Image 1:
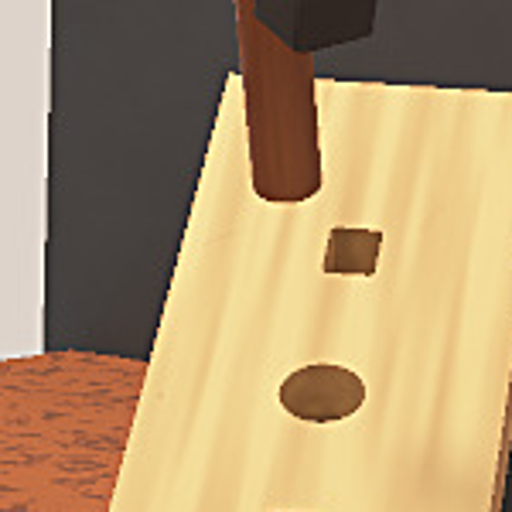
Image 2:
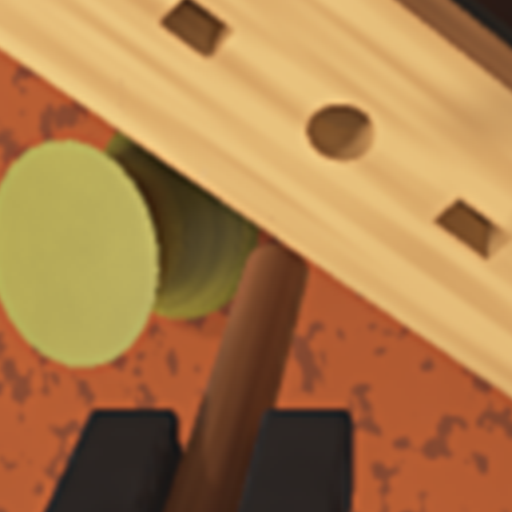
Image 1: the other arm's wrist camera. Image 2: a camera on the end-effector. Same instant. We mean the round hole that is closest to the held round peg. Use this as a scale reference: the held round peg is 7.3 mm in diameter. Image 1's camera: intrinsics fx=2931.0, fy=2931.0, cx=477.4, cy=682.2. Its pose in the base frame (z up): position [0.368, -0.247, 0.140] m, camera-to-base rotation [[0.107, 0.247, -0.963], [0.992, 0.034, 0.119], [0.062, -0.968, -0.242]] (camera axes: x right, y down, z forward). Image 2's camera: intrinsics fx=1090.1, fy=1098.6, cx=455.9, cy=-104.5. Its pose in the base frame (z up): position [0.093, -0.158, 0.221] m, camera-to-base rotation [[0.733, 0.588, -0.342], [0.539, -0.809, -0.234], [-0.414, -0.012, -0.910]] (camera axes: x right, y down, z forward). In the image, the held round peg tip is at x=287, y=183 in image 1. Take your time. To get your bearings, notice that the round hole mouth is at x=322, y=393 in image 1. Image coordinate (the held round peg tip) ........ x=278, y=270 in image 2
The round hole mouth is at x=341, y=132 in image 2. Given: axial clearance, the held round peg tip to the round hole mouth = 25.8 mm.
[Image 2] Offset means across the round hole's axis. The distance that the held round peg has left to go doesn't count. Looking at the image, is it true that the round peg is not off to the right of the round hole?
Yes
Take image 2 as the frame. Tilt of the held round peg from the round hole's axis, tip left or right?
Right
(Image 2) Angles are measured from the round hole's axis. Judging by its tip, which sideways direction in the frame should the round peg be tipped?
Left
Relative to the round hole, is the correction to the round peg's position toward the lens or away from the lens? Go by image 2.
Toward the lens
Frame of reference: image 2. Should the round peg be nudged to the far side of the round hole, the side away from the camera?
No
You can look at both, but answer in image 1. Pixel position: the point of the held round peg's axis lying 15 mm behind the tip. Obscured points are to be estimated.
x=276, y=58
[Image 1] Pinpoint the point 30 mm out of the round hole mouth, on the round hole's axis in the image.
x=311, y=173
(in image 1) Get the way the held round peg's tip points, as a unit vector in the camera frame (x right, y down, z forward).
[0.03, 0.71, 0.71]
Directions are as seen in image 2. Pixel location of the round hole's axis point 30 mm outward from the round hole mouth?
x=314, y=296
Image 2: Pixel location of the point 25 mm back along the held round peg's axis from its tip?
x=222, y=461
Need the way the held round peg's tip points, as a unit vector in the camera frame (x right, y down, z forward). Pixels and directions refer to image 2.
[0.06, -0.39, 0.92]
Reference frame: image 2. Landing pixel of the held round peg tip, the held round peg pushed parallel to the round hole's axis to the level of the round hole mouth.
x=306, y=132
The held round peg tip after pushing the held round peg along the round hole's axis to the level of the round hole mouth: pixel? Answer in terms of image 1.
x=298, y=370
